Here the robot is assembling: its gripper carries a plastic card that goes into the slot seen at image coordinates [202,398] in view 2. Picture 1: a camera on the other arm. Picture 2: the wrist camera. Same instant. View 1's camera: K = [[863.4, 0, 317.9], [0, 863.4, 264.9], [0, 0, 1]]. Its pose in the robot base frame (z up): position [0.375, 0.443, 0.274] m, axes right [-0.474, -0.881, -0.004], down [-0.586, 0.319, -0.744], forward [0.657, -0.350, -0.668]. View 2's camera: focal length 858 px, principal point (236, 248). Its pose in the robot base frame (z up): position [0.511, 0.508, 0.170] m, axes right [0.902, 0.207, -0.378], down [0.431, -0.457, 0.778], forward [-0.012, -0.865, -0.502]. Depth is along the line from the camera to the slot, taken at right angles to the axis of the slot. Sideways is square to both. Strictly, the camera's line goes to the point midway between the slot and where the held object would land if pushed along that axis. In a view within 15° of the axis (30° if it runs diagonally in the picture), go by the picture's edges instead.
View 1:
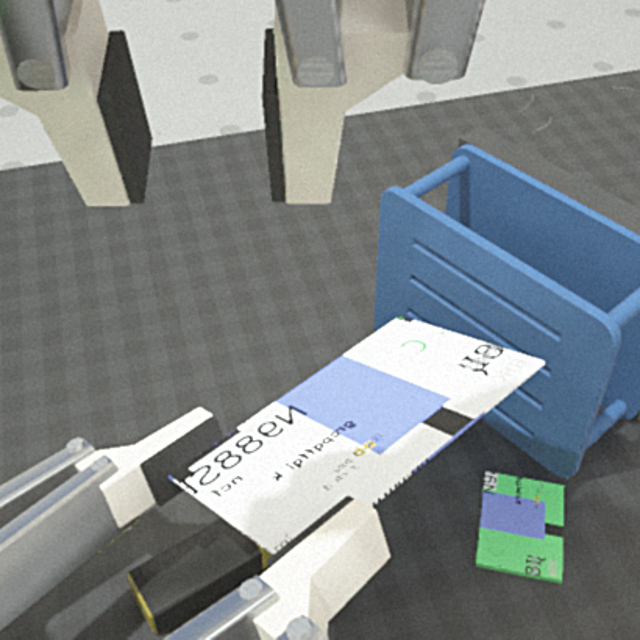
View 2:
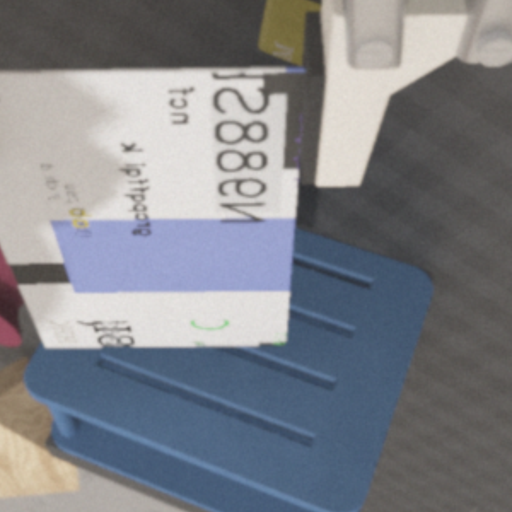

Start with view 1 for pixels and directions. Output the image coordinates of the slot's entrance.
(482, 286)

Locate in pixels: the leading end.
(466, 337)

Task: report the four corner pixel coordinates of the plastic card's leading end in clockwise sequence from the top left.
(403, 316), (540, 359), (540, 362), (404, 319)

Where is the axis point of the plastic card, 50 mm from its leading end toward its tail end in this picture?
(337, 434)

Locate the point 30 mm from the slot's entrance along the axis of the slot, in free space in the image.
(412, 336)

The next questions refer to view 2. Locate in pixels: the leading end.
(165, 344)

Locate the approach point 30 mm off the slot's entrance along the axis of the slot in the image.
(195, 341)

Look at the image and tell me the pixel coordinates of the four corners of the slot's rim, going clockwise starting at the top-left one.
(102, 356), (311, 435), (308, 443), (99, 363)

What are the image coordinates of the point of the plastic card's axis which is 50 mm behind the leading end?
(142, 217)

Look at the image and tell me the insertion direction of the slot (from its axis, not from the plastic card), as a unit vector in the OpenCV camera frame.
[0.01, 0.55, 0.84]

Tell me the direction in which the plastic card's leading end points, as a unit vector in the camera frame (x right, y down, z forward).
[0.01, 0.55, 0.84]

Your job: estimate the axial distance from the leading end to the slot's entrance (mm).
17.3 mm

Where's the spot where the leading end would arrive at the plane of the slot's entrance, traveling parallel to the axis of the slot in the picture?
(171, 377)

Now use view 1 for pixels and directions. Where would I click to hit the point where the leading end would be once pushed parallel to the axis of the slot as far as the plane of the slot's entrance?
(505, 308)

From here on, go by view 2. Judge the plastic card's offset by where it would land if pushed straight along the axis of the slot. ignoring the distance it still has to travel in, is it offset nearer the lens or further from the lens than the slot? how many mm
further from the lens, 6.9 mm

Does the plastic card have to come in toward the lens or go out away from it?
in

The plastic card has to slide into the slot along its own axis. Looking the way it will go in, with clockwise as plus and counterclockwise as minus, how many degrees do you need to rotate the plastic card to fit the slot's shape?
+22°

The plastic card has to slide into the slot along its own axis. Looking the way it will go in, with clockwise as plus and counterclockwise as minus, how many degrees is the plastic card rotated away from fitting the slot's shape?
-22°

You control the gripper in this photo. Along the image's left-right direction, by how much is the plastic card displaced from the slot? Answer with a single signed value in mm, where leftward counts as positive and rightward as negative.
+6.6 mm

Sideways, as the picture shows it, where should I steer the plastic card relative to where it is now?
Further right
